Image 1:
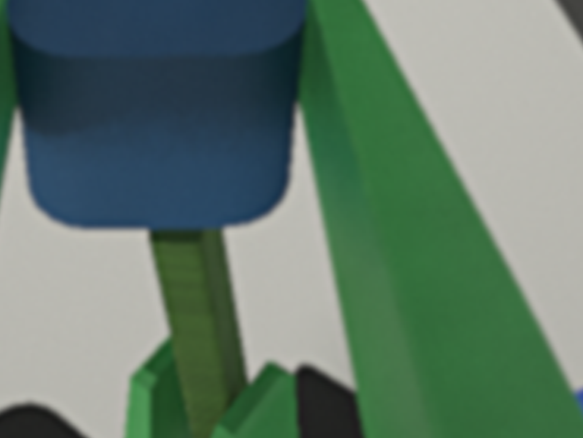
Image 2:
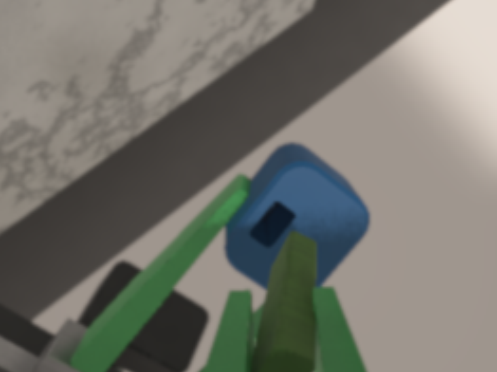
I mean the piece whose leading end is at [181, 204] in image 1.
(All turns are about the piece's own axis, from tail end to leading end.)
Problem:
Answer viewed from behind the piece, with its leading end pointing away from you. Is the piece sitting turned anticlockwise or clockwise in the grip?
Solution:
clockwise

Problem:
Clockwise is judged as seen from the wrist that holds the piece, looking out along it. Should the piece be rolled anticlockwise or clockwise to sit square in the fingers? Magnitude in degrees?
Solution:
28° anticlockwise

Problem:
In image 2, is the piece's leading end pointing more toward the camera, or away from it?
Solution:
away

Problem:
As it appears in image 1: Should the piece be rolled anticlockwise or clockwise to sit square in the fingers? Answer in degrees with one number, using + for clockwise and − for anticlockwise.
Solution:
+28

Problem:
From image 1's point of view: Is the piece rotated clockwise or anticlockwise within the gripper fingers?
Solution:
anticlockwise
